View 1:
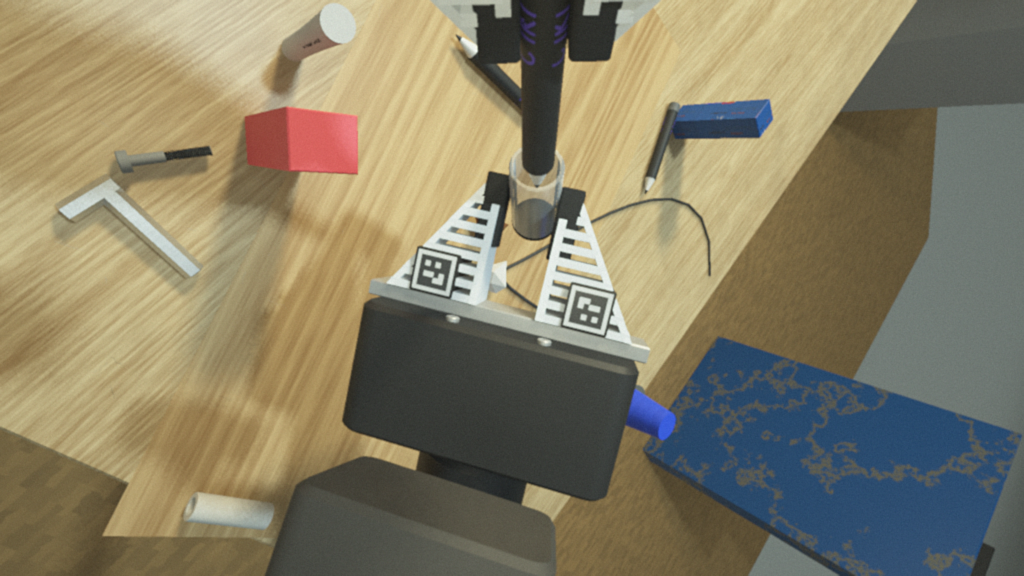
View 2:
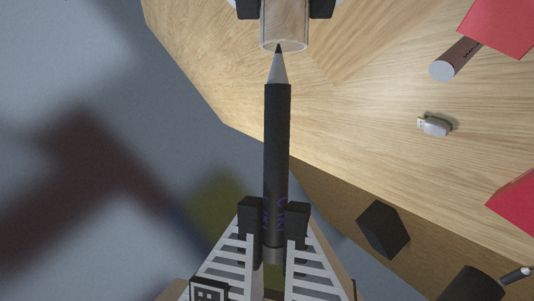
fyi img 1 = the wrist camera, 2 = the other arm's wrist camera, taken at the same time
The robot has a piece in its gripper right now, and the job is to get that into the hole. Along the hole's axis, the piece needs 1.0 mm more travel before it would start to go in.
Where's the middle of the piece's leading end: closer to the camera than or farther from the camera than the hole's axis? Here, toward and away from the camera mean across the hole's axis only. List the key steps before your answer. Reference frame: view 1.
View 1: leading end at x=537, y=187, hole at x=536, y=166
View 2: leading end at x=278, y=43, hole at x=283, y=47
Let g be the gap along the axis, d the offset away from view 1's camera, and s the offset to the right in view 1
s ≈ 0.4 mm
In view 1 it looks -6.7 mm out along the axis: 0.56 g + 0.83 d = -6.7
In view 2 it looks -1.2 mm out along the axis: 0.97 g + 0.24 d + 0.04 s = -1.2
Solving: g = 0.9 mm, d = -8.7 mm
Final answer: Closer
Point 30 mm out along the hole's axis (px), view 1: x=539, y=106
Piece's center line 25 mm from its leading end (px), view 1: x=539, y=141
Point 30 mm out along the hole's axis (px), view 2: x=281, y=122
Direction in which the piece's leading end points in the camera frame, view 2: [0.01, -0.99, -0.15]
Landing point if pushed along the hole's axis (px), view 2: x=278, y=41
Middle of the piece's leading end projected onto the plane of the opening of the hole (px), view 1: x=536, y=188
